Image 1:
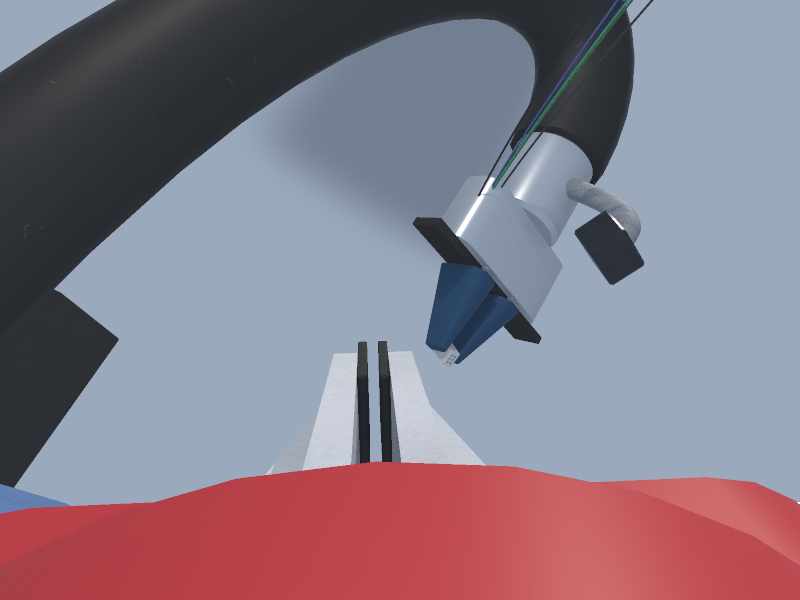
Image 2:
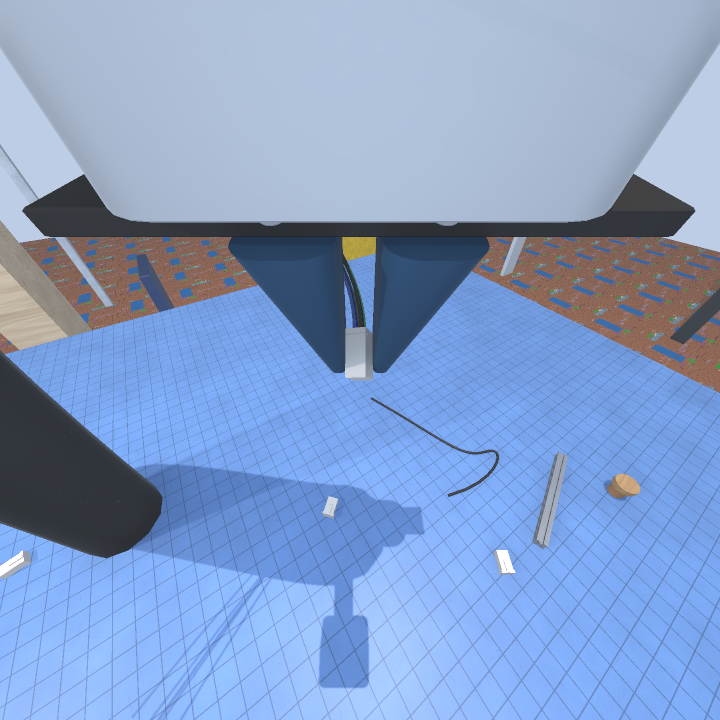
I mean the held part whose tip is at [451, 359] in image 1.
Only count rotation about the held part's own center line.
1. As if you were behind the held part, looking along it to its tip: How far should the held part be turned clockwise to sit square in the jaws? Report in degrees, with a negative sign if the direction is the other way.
-18
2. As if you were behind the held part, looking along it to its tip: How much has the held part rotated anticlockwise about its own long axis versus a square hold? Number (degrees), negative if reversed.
-18
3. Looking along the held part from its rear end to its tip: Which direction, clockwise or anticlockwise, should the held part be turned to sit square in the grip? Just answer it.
anticlockwise
